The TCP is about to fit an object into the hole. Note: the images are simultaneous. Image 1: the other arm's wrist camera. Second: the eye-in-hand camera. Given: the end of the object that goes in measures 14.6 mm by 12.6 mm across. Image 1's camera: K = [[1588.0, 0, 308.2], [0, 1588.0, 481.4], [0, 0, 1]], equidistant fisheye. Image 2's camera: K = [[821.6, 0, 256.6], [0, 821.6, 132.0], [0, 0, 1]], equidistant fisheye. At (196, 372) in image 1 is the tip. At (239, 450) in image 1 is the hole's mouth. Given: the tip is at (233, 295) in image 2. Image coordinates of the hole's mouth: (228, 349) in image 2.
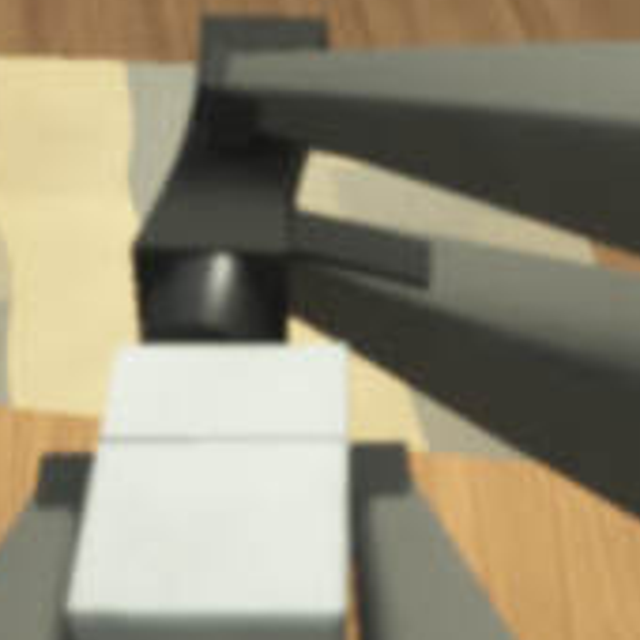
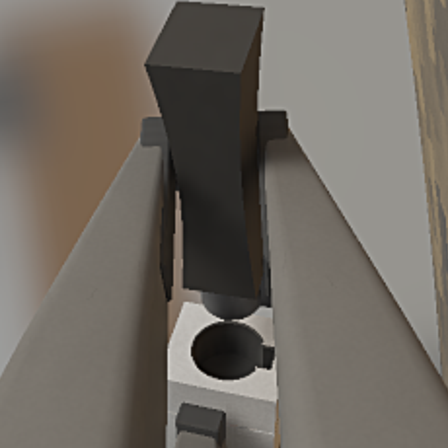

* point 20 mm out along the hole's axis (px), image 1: (250, 322)
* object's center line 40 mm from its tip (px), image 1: (244, 153)
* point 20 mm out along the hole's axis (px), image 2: (226, 286)
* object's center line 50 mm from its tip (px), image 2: (212, 99)
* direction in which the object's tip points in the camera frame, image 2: [0.04, 0.74, 0.67]
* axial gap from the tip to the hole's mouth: 11.5 mm
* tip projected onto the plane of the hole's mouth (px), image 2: (233, 331)
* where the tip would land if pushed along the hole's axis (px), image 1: (186, 449)
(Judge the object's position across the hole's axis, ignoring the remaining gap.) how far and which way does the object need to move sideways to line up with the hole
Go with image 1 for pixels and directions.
4.9 mm right
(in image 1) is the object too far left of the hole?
yes
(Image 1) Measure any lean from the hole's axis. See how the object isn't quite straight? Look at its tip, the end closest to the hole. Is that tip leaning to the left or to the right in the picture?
Left
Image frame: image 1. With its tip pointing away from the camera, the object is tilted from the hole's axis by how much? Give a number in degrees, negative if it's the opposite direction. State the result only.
2.9
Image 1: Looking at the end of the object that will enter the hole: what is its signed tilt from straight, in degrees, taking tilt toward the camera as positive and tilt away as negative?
-2.9°
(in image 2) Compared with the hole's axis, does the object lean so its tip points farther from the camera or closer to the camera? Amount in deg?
farther, 2.9°
